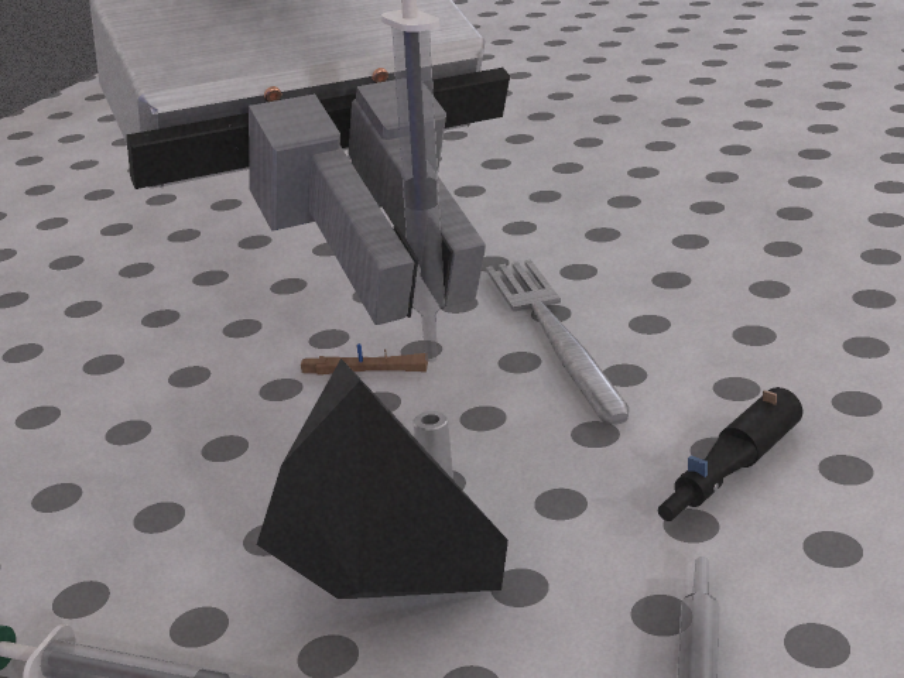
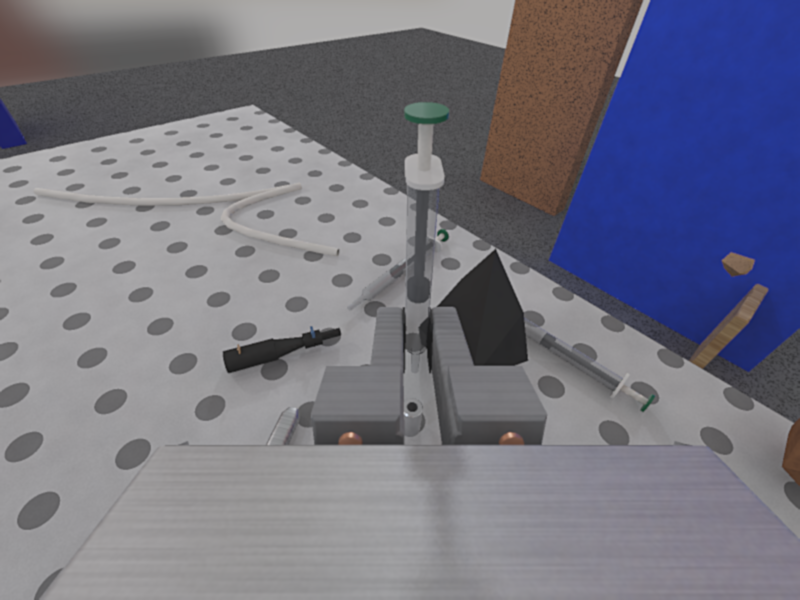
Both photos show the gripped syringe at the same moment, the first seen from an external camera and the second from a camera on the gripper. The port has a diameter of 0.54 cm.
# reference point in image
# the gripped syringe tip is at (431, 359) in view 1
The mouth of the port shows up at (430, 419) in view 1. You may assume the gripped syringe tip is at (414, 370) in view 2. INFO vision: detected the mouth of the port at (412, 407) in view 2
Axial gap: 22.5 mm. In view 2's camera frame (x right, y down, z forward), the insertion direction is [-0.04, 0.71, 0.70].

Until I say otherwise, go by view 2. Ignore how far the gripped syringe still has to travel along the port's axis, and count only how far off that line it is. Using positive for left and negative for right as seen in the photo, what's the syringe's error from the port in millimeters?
+1 mm

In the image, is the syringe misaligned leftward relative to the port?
Yes

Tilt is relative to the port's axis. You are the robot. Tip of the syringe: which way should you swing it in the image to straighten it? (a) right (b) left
b

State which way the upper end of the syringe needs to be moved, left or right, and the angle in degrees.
Right, 2.0 degrees

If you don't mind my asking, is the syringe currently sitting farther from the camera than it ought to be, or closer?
farther

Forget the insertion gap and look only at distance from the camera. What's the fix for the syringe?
Move it toward the camera.
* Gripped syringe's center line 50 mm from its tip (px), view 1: (420, 189)
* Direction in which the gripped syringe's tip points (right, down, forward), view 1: [0.05, 0.88, 0.46]
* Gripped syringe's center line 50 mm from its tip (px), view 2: (418, 286)
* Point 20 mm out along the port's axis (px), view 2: (414, 383)
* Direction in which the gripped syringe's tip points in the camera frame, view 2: [0.00, 0.71, 0.70]
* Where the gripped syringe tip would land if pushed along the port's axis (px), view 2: (411, 397)
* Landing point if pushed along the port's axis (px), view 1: (438, 427)

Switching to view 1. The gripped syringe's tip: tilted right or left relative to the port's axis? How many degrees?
Left, 1.9 degrees

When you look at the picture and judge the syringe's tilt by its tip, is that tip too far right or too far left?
The tip is too far left.

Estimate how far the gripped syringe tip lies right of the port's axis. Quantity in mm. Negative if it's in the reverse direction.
+2

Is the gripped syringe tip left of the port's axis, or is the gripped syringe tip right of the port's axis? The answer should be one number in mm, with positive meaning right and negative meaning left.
+2
